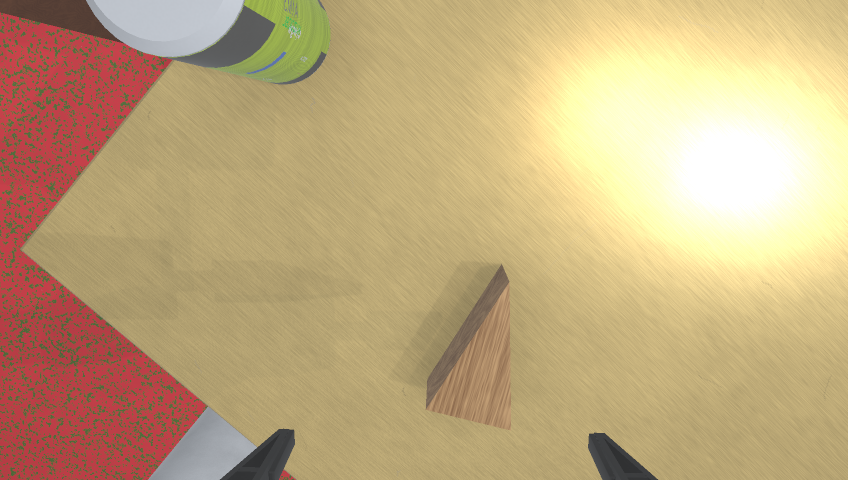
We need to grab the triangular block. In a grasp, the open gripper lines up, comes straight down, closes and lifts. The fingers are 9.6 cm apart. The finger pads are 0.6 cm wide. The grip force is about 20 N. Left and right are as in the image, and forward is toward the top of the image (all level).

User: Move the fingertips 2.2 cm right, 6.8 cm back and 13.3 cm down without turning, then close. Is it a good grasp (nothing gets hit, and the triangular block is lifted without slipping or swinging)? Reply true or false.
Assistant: false

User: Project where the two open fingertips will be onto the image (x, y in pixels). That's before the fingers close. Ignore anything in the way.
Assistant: (396, 413) and (559, 415)

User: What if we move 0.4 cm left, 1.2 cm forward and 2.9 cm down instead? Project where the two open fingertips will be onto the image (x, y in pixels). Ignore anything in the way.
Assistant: (303, 364) and (559, 367)

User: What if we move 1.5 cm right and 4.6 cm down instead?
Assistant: (360, 374) and (596, 376)
